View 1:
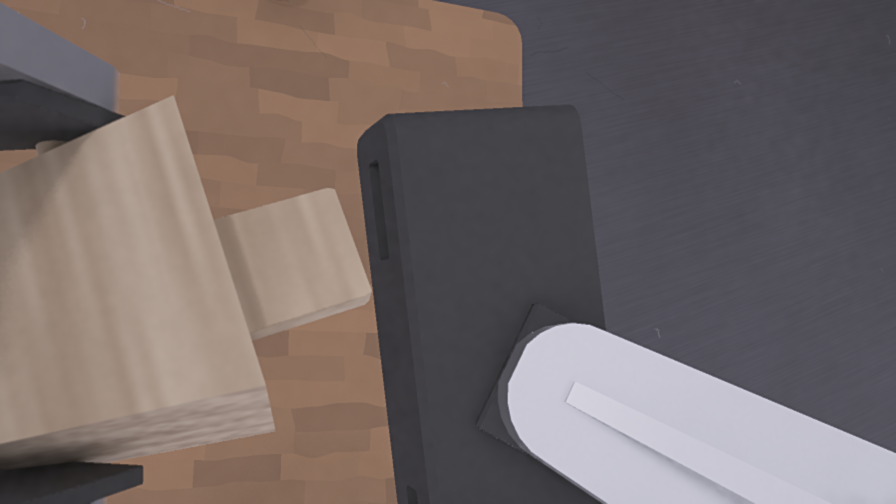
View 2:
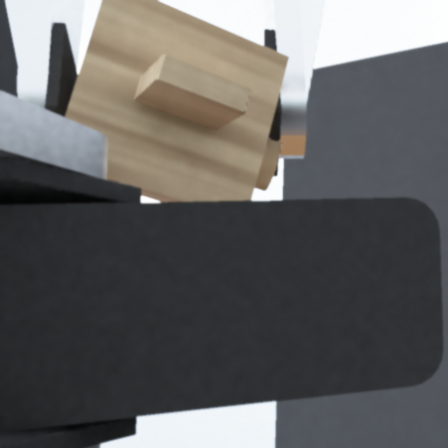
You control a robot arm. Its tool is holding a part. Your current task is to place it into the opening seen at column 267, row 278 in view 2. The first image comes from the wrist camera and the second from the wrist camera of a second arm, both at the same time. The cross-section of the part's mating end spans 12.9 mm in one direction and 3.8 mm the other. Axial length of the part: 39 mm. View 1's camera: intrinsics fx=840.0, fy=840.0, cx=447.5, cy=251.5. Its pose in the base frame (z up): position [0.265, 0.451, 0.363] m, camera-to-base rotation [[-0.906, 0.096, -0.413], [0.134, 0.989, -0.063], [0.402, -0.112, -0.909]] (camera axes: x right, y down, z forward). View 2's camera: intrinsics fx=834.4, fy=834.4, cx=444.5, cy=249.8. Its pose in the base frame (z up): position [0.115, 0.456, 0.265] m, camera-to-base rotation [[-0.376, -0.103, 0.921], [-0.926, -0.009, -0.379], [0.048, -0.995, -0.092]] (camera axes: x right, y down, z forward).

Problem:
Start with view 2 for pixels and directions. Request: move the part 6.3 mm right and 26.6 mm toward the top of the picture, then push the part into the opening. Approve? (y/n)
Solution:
No. That move goes the wrong way. Swing the part's back end 10° right and 5° toward the top of the picture, pivoting on its tip. Turn it 18° clockwise, as seen from its back end. Move the part 6.3 mm right and 26.6 mm toward the bottom of the picture. Then push it straight in.
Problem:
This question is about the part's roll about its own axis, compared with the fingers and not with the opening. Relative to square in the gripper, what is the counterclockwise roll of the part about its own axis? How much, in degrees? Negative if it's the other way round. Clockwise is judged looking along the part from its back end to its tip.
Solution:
17
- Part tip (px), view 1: x=351, y=244
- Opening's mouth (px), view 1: x=378, y=210
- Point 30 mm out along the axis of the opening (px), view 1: x=159, y=230
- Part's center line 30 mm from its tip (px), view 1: x=66, y=330
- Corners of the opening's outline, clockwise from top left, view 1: x=368, y=164, x=377, y=158, x=389, y=259, x=379, y=260
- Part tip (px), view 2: x=205, y=84
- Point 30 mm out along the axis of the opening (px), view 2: x=233, y=268
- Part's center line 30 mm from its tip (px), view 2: x=153, y=124
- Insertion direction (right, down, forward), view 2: [0.38, 0.02, -0.93]
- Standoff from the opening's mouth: 10.9 mm
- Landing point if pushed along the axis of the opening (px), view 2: x=215, y=70
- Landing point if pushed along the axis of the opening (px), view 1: x=445, y=234
